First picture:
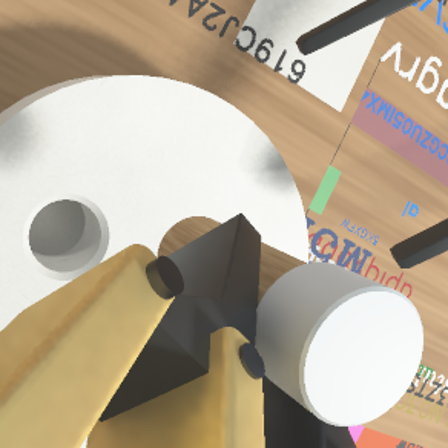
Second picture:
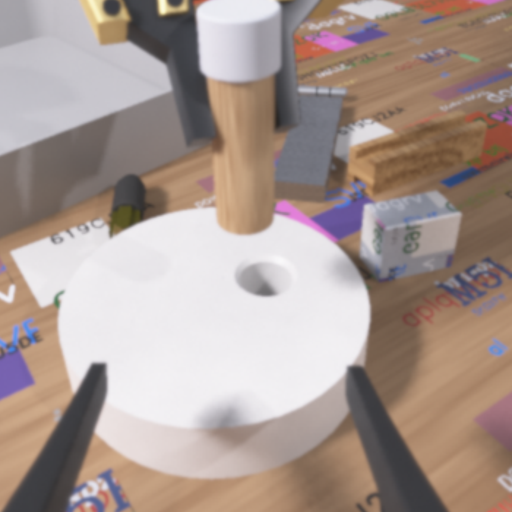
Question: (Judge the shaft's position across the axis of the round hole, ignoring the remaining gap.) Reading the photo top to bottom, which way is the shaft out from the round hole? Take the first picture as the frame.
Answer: Toward the top

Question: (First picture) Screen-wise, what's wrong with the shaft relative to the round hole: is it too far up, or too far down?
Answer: It's too far up on the screen.

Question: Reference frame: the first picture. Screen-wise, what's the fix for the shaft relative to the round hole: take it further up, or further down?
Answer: Take it further down on the screen.

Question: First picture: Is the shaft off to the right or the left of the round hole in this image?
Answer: The right
